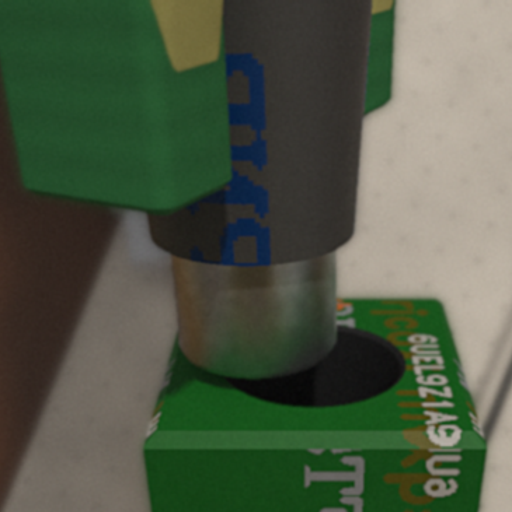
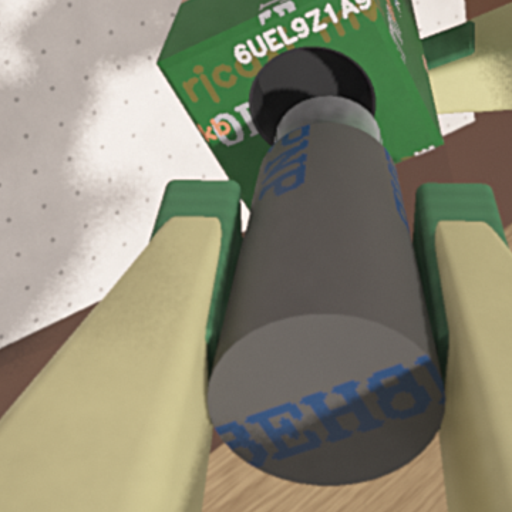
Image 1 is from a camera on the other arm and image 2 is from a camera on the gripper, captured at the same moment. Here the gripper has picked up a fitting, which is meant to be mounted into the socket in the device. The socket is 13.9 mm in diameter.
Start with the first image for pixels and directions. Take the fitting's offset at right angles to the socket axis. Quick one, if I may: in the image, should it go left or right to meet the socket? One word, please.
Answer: right
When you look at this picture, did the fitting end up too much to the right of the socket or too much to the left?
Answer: left
